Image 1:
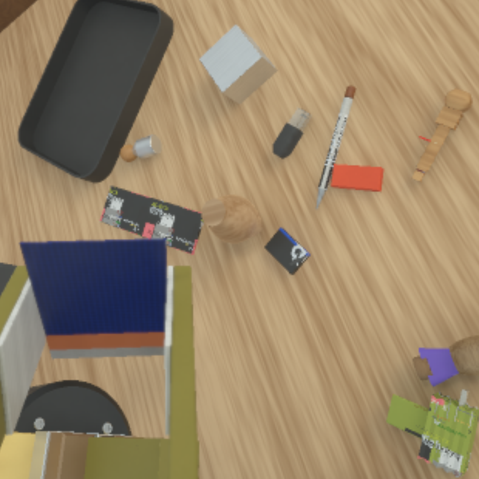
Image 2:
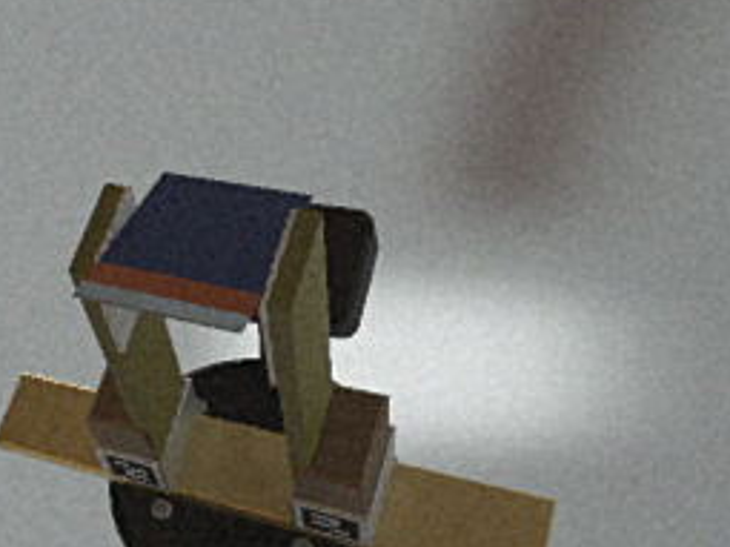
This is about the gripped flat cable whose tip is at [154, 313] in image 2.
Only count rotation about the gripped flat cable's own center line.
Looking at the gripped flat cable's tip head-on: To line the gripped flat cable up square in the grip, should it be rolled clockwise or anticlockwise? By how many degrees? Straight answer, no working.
anticlockwise, 2°

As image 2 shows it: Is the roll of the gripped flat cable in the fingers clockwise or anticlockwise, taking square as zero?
clockwise
